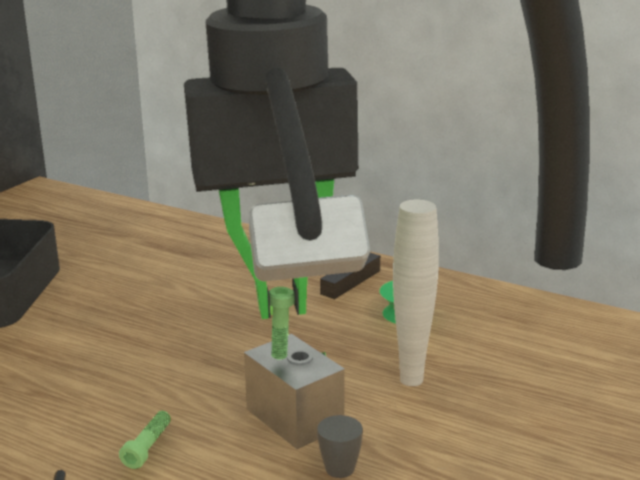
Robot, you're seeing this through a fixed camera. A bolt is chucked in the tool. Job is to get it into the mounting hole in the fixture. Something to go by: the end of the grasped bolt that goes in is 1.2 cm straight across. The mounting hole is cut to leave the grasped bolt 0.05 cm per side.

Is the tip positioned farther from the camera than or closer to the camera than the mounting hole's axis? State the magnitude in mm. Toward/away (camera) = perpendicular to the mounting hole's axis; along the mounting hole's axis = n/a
closer, 4 mm
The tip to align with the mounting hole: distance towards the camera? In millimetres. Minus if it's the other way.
-4
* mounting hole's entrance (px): (300, 356)
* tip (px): (279, 355)
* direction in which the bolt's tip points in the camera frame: [-0.05, 0.92, 0.40]
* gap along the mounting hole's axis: 3 mm
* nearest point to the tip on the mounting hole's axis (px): (299, 351)
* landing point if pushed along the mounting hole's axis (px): (279, 359)
